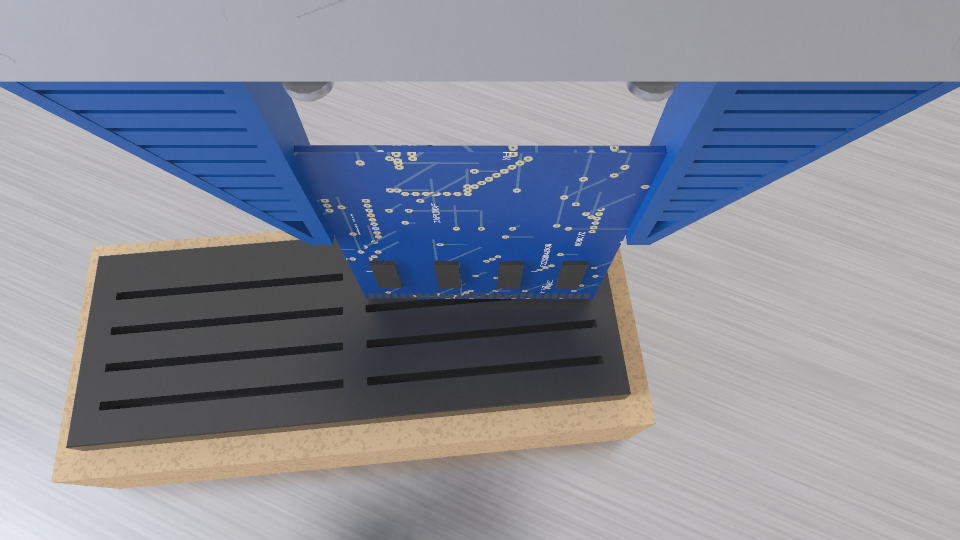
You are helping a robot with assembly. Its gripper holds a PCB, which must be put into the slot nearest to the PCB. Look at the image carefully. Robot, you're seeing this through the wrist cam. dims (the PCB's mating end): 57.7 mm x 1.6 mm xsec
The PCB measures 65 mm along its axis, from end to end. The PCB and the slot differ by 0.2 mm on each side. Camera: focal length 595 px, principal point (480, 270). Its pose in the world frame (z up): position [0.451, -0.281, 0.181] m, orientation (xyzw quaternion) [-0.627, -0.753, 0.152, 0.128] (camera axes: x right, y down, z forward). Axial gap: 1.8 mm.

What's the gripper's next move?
Roll the PCB 5° counterclockwise, as seen from its top. Then slide it straight in.
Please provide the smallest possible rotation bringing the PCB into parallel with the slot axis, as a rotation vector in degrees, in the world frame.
[0, 0, 0]
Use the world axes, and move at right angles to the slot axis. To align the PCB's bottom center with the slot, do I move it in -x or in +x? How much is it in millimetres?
0.1 mm +x
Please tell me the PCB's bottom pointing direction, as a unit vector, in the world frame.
[0.00, 0.00, -1.00]
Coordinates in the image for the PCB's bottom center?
(479, 296)
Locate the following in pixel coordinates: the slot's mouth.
(478, 298)
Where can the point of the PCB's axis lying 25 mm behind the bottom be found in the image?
(479, 255)
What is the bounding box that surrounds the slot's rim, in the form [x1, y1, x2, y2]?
[367, 285, 589, 312]
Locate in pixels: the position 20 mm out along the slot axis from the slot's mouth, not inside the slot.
(478, 268)
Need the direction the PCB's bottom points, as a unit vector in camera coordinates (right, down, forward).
[0.00, 0.39, 0.92]
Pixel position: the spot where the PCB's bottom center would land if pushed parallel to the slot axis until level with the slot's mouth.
(479, 298)
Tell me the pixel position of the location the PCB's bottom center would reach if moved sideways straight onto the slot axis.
(478, 296)
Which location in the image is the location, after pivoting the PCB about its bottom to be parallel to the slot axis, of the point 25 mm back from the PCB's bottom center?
(479, 255)
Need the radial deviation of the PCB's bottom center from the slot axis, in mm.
0.2
